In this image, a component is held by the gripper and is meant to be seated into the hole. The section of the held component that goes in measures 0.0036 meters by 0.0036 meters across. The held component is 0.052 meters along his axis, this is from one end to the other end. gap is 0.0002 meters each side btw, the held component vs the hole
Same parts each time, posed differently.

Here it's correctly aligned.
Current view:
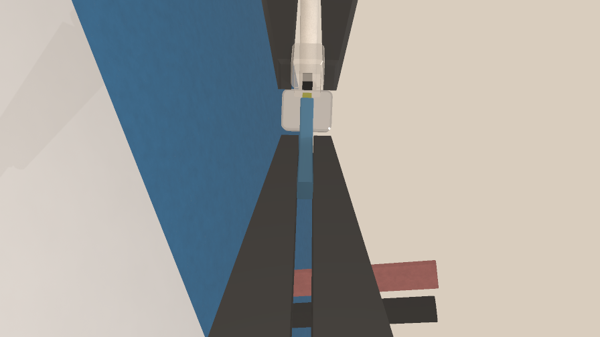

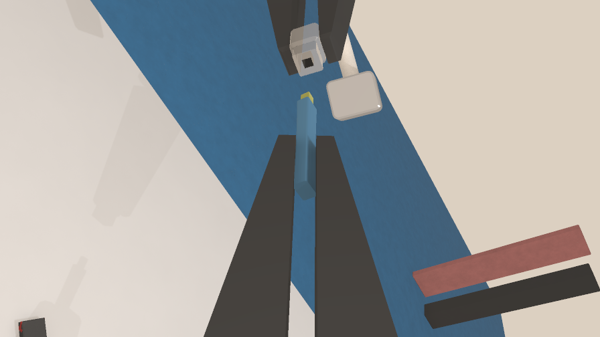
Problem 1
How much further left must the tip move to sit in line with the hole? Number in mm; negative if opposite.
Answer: 0

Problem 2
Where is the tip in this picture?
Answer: (307, 96)

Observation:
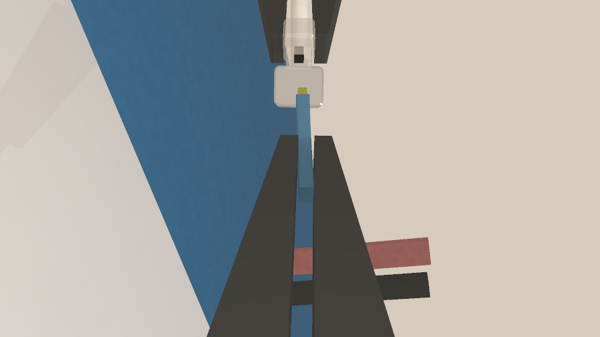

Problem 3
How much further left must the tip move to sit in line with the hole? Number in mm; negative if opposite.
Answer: 1

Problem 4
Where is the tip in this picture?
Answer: (302, 90)

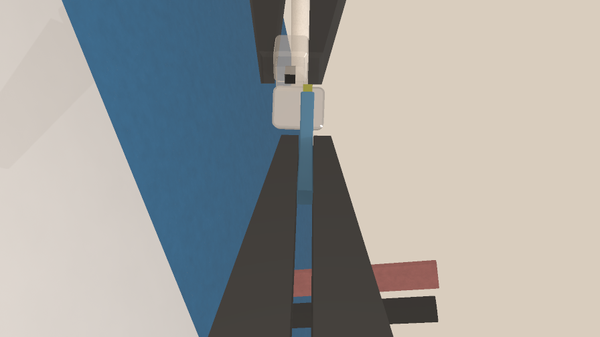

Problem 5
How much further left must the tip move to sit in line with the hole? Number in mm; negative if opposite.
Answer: 7

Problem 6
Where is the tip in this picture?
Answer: (307, 87)

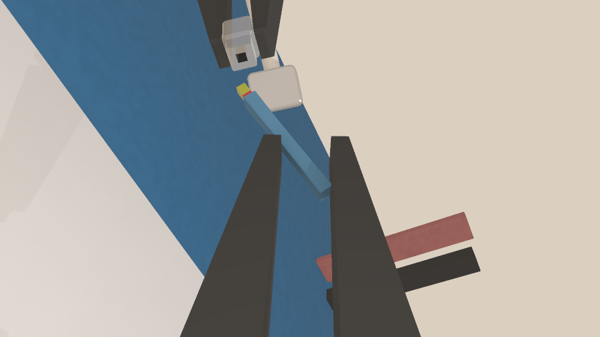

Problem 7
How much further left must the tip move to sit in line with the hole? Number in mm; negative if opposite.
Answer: -1

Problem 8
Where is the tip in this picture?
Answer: (240, 87)

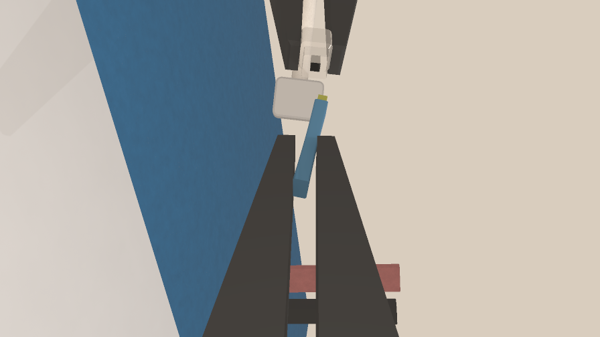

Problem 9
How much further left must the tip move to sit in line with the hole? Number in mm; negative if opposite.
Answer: 3

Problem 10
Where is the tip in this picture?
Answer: (322, 98)
